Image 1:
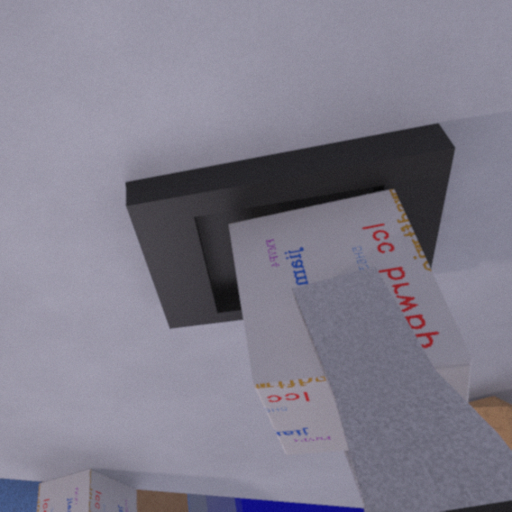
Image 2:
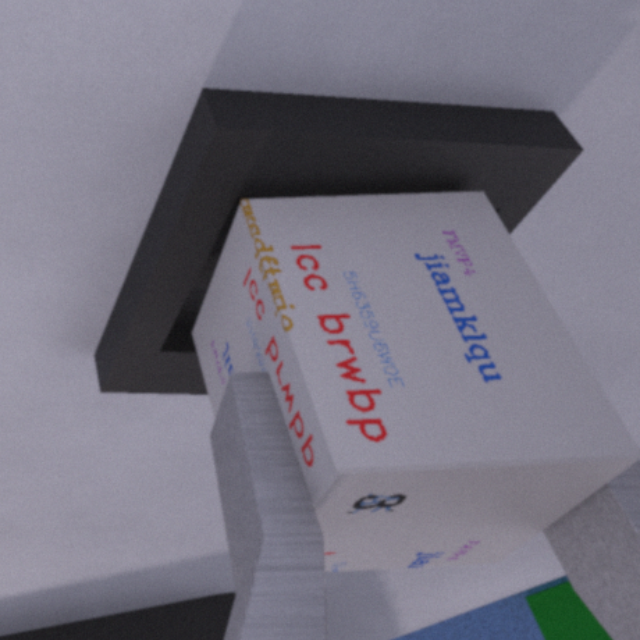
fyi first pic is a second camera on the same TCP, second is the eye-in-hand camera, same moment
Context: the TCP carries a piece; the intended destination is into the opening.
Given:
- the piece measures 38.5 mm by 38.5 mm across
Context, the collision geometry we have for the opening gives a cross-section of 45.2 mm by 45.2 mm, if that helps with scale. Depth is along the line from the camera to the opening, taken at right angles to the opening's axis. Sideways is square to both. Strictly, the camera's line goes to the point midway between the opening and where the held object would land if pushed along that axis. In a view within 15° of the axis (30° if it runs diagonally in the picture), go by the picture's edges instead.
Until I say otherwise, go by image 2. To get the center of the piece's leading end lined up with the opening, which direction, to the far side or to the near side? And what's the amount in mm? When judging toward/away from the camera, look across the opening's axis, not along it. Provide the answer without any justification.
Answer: far side, 6.6 mm

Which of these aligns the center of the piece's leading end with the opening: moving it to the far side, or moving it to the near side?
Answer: far side

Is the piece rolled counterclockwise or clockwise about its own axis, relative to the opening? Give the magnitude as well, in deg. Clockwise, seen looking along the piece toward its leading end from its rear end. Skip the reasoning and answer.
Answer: counterclockwise, 6.4 degrees

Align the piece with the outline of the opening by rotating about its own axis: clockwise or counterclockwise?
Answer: clockwise

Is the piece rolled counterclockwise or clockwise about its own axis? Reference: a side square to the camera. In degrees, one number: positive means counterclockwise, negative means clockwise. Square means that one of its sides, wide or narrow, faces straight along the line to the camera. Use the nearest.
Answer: -29.1

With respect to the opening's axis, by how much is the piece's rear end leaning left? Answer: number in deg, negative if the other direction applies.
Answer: 0.5

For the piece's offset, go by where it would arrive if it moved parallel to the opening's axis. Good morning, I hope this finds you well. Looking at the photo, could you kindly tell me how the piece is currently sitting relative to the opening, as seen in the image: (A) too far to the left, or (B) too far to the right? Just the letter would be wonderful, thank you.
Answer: B

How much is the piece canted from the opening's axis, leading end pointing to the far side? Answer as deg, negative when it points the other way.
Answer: -1.8

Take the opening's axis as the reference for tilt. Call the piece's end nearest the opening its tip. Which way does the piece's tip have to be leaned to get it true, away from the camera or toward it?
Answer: Away
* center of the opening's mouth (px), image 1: [289, 257]
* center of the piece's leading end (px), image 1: [317, 252]
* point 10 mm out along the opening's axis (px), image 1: [298, 287]
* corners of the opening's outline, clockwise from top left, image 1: [193, 217], [384, 184], [374, 293], [217, 313]
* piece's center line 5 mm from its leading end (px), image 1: [321, 267]
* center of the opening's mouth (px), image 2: [315, 286]
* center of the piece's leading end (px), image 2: [323, 266]
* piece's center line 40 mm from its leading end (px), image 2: [417, 496]
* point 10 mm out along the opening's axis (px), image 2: [334, 333]
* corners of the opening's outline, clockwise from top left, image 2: [237, 195], [500, 208], [375, 357], [159, 351]
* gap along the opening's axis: 0.9 mm
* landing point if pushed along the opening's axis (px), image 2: [322, 262]
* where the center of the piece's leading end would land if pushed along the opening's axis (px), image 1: [316, 249]

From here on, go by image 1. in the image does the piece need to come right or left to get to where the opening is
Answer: left

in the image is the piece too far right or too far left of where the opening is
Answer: too far right
